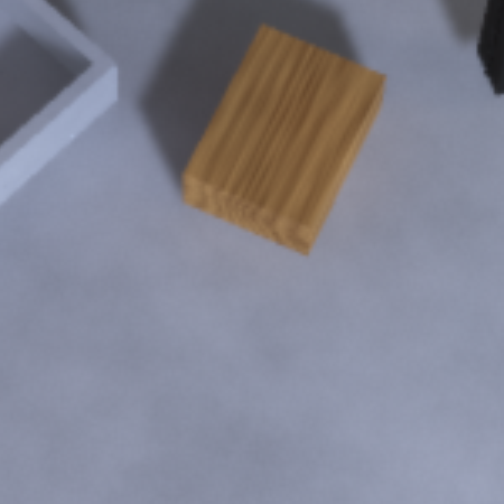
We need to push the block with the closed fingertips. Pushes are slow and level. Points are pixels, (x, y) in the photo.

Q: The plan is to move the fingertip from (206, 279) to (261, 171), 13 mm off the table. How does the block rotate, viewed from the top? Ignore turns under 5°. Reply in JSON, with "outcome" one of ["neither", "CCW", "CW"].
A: {"outcome": "neither"}

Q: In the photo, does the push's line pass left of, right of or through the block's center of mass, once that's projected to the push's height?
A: Through it

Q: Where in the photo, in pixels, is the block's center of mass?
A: (284, 139)

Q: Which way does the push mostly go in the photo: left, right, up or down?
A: up
